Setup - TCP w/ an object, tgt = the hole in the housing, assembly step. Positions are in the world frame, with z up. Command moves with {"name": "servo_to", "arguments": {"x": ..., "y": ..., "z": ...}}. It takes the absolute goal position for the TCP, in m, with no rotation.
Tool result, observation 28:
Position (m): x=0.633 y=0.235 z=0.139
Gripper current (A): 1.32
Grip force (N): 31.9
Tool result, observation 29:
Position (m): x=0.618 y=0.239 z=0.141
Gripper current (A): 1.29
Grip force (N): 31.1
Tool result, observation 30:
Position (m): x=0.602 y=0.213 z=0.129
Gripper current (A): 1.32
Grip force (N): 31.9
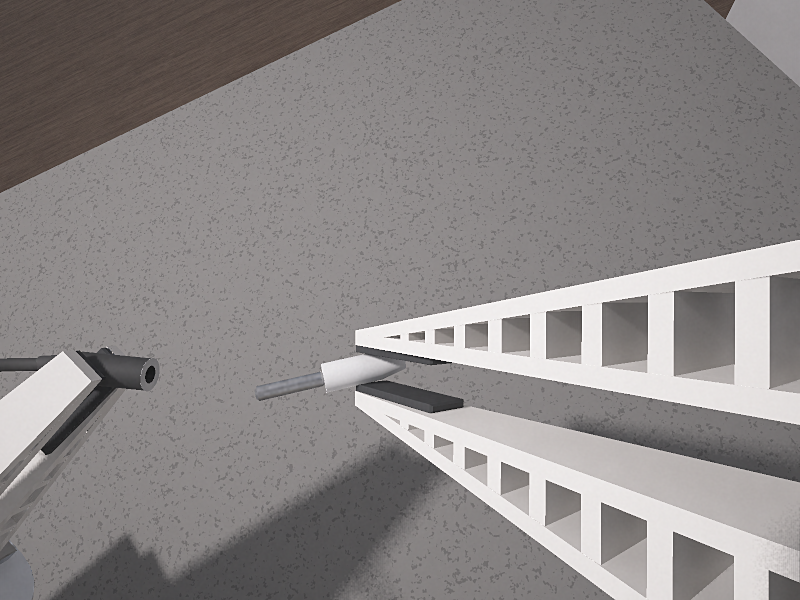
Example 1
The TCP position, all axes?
x=0.602 y=0.213 z=0.129
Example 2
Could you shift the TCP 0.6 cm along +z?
{"name": "servo_to", "arguments": {"x": 0.602, "y": 0.213, "z": 0.135}}
